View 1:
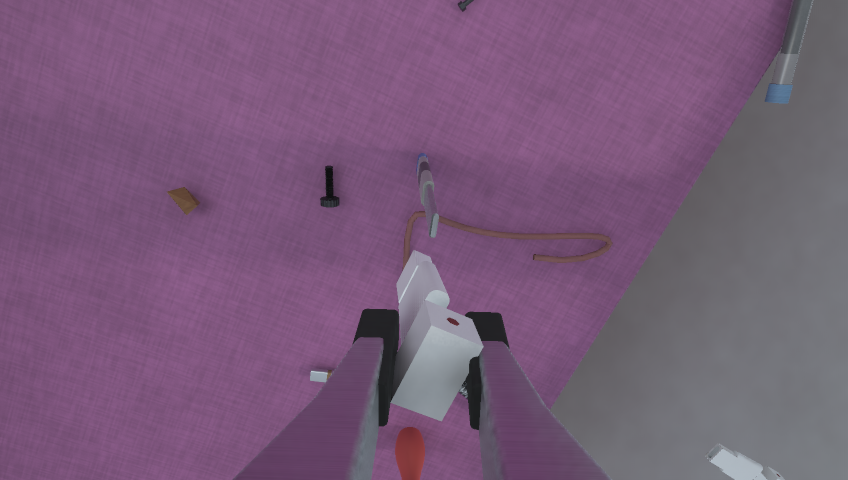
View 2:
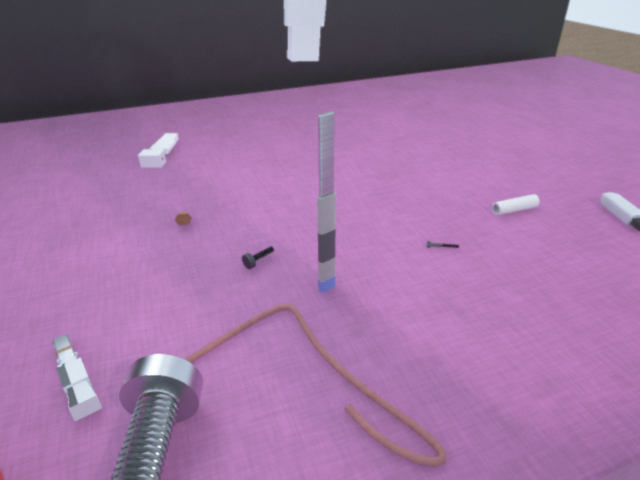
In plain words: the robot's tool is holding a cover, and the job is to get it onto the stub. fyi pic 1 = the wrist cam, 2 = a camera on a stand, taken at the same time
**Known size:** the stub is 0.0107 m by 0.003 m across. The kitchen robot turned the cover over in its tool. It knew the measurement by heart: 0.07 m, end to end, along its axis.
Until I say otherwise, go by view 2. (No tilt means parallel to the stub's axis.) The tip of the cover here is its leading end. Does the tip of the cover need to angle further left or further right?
Further right
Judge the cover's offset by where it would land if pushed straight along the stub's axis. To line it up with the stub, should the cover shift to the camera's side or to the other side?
the camera's side
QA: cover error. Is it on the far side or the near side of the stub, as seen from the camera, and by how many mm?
Far side, 1.3 mm
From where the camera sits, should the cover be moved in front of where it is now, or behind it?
in front
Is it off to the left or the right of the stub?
left
